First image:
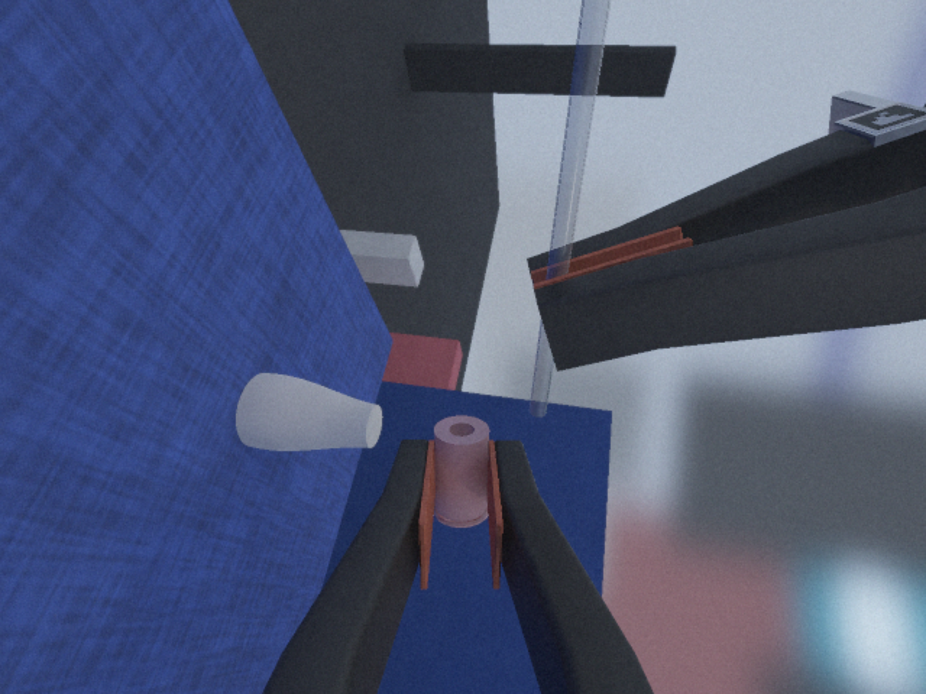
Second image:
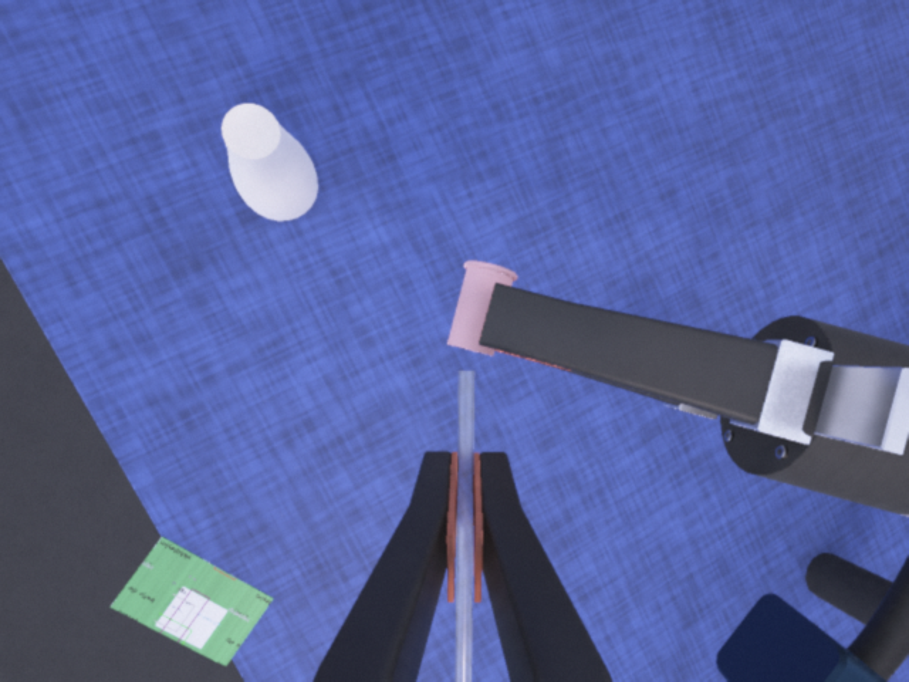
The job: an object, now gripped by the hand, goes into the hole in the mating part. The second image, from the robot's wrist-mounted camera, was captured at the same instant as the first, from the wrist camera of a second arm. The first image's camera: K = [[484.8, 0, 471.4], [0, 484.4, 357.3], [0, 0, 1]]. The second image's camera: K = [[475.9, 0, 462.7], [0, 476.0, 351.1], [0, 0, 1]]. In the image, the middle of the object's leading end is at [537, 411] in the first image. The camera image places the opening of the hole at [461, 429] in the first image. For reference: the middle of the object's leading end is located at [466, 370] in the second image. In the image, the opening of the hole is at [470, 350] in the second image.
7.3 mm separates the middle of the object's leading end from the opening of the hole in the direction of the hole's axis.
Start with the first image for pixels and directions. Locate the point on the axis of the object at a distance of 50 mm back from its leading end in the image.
[557, 275]

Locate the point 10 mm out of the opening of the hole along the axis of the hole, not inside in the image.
[461, 403]

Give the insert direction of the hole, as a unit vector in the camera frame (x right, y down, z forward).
[-0.02, 0.92, 0.39]

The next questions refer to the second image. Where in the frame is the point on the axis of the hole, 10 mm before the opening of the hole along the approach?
[463, 374]

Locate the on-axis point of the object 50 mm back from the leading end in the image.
[465, 517]

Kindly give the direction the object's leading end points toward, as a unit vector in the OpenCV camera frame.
[0.01, -1.00, 0.01]

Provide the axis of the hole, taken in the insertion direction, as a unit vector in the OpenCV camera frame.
[0.25, -0.97, 0.00]

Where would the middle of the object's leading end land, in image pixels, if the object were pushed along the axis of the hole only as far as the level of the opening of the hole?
[471, 350]

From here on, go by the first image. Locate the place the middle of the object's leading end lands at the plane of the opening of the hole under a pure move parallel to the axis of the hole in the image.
[536, 430]

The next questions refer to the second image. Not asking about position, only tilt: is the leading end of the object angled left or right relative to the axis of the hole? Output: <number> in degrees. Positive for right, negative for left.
-14

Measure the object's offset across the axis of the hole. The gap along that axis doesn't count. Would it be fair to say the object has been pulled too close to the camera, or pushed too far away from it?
pulled

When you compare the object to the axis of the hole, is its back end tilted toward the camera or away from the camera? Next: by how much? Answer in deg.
0 degrees

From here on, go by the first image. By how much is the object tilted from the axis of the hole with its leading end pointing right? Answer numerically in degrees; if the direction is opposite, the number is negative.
-2
